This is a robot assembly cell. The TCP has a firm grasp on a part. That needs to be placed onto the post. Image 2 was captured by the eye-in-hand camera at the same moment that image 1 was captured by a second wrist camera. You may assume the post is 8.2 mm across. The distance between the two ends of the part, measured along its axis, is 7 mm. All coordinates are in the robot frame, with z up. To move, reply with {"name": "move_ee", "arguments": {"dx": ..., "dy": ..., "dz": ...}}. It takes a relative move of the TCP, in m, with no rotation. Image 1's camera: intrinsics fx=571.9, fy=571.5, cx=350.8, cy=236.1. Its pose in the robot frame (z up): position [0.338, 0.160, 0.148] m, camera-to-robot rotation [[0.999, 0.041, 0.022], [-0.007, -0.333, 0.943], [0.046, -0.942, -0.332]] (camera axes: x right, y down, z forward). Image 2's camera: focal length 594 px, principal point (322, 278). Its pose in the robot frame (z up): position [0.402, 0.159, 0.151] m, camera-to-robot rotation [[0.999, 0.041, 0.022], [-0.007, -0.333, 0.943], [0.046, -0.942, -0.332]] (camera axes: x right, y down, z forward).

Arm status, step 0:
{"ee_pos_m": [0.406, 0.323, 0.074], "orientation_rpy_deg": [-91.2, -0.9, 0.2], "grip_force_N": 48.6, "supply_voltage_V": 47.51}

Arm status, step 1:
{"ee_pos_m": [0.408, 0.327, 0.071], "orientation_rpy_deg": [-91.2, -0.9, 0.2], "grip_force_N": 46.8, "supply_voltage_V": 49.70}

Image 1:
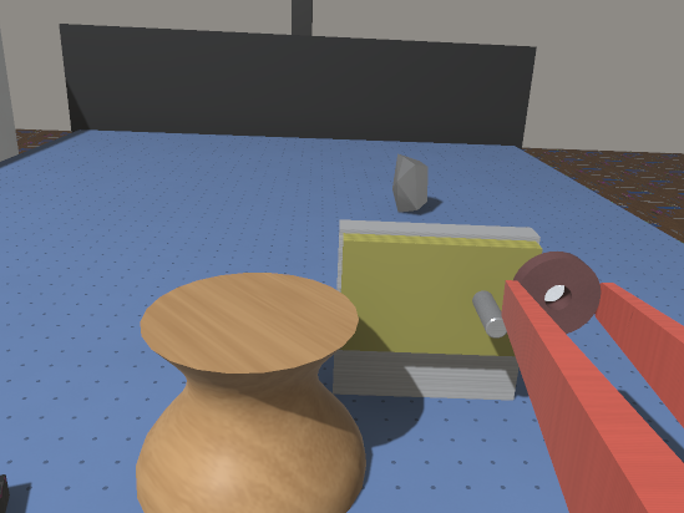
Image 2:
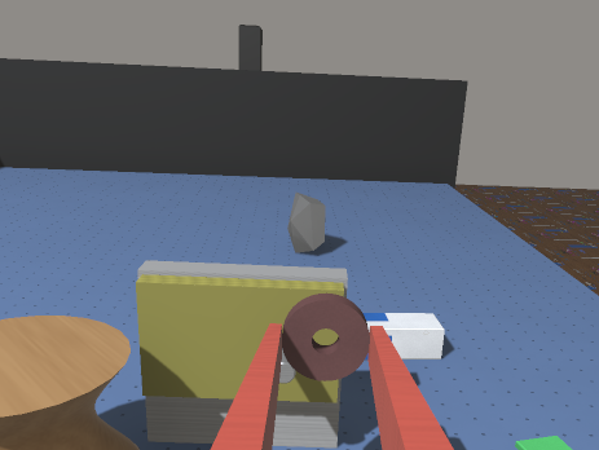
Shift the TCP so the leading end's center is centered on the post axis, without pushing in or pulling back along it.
{"name": "move_ee", "arguments": {"dx": -0.013, "dy": 0.000, "dz": -0.019}}
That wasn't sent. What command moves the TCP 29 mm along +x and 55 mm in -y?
{"name": "move_ee", "arguments": {"dx": 0.029, "dy": -0.055, "dz": 0.000}}
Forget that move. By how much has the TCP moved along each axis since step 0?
[0.002, 0.004, -0.003]
